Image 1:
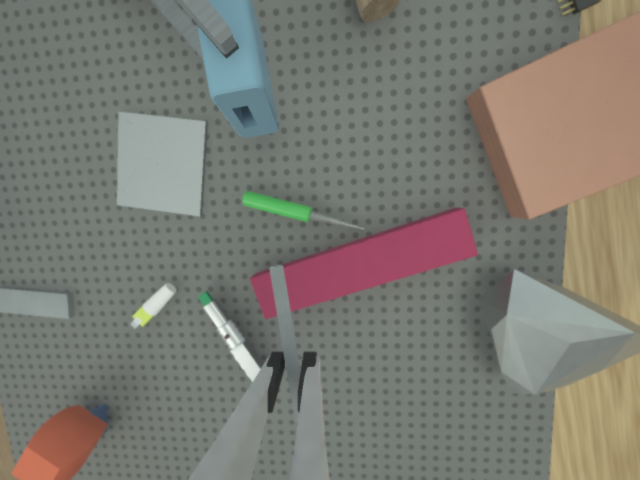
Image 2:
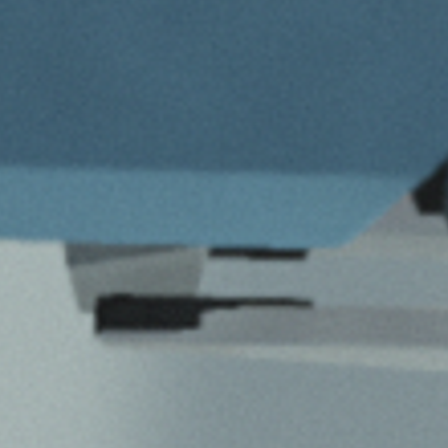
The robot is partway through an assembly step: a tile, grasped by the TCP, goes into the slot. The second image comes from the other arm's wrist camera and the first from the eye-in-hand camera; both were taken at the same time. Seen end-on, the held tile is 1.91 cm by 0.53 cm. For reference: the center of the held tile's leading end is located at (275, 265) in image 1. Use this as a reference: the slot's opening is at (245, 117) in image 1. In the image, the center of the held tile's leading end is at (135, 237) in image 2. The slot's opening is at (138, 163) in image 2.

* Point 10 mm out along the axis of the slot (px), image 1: (250, 140)
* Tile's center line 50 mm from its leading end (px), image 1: (295, 385)
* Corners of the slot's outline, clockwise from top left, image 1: (231, 108), (247, 105), (258, 125), (244, 128)
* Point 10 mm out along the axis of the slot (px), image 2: (135, 179)
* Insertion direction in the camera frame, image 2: [0.02, -0.22, -0.97]
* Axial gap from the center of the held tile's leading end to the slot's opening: 64.2 mm
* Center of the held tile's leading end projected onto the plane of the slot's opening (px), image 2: (156, 153)
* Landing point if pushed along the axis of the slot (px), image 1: (247, 115)
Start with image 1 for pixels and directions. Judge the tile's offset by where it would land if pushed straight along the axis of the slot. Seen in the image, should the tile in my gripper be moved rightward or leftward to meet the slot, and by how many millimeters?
Leftward, 0.7 mm
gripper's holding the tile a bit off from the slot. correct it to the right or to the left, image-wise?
to the left
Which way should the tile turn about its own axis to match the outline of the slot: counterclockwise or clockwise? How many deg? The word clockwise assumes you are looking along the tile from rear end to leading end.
Counterclockwise, 10.4°
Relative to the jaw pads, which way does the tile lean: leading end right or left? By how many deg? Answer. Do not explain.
Left, 9.9°
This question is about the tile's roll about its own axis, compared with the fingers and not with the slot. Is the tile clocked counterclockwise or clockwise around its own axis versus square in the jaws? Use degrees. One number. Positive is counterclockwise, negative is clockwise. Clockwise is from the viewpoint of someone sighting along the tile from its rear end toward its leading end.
-10.0
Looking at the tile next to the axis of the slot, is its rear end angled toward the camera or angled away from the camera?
Toward
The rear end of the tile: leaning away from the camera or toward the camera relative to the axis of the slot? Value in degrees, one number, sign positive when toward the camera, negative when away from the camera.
1.6
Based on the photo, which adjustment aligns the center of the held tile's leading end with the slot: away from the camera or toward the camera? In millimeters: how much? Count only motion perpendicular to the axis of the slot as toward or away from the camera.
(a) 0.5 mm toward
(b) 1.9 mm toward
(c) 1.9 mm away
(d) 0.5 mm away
c
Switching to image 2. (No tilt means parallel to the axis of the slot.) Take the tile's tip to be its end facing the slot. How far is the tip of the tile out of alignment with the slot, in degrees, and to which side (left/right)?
1.8 degrees, left
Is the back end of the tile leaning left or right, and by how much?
Right, 1.8°
